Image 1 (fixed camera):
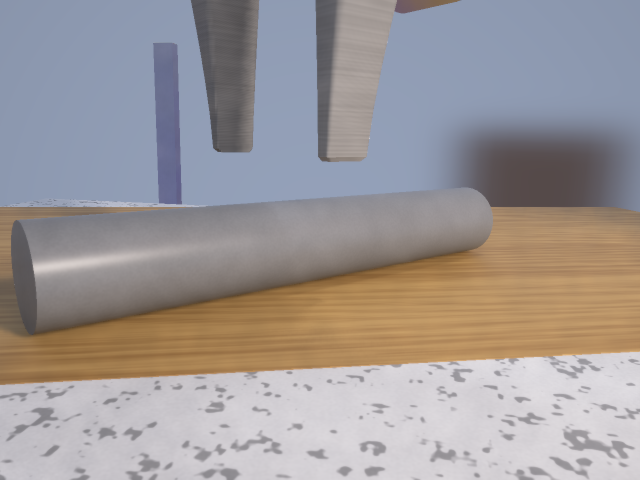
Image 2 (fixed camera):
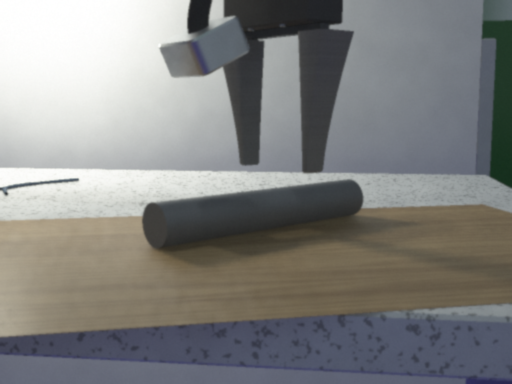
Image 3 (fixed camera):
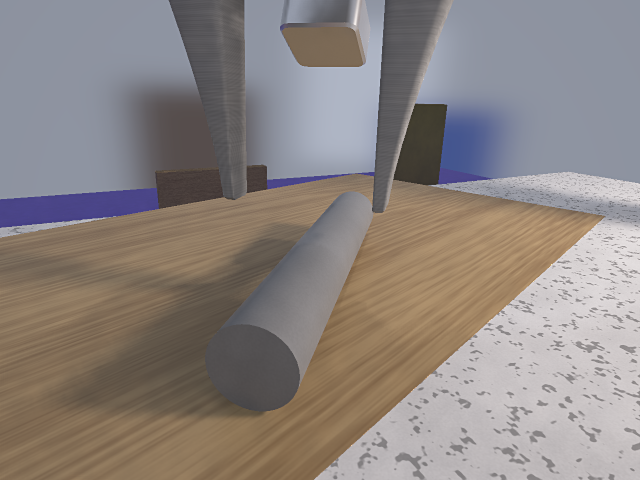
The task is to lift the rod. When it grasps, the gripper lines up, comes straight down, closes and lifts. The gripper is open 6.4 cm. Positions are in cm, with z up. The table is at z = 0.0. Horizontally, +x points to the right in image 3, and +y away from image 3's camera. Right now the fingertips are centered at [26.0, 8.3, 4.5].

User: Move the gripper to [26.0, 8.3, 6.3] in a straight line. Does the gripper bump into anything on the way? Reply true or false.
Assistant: false
